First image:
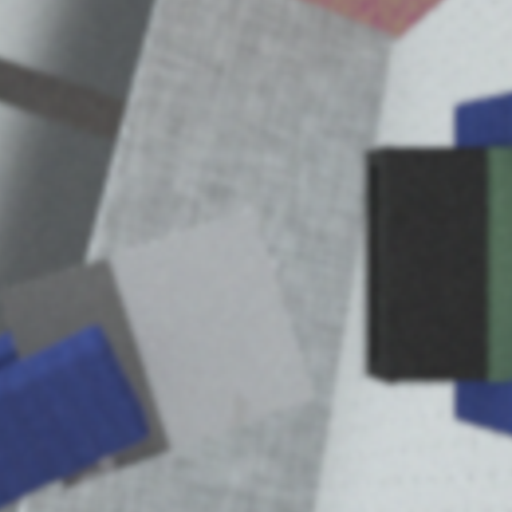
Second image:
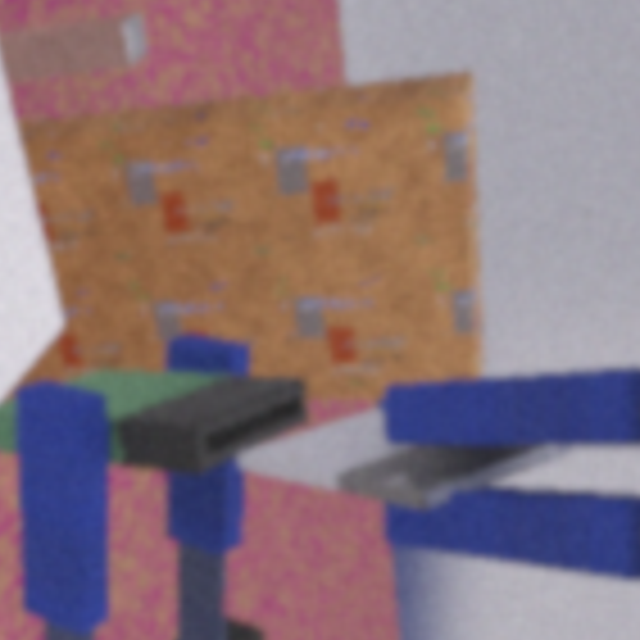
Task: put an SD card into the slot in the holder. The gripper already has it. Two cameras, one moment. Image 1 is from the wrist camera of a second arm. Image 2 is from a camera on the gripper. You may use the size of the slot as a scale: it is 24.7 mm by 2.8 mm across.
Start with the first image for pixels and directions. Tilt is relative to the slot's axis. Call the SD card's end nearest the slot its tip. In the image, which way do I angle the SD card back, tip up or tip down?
Tip down
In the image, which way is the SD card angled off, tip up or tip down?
Tip up
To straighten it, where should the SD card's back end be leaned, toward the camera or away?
It should be leaned toward the camera.
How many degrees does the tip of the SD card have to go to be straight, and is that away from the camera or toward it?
3°, away from the camera
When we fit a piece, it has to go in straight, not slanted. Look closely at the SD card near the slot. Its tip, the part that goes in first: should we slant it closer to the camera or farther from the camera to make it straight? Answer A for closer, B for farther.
B
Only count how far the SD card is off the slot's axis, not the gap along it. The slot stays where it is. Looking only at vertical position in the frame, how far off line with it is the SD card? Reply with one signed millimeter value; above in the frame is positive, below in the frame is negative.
-4.6 mm
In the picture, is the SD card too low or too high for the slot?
It's too low in the picture.
